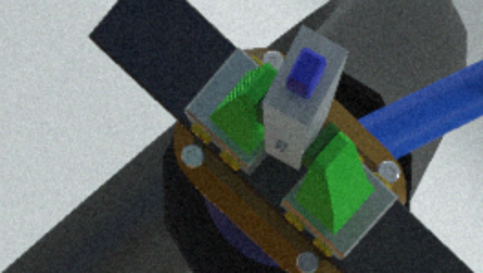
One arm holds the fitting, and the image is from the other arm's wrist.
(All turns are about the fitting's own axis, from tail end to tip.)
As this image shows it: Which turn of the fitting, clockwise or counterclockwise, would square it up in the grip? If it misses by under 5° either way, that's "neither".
clockwise
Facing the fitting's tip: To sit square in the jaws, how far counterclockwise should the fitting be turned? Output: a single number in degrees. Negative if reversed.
-14
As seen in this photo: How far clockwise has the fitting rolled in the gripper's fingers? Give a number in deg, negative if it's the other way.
-14
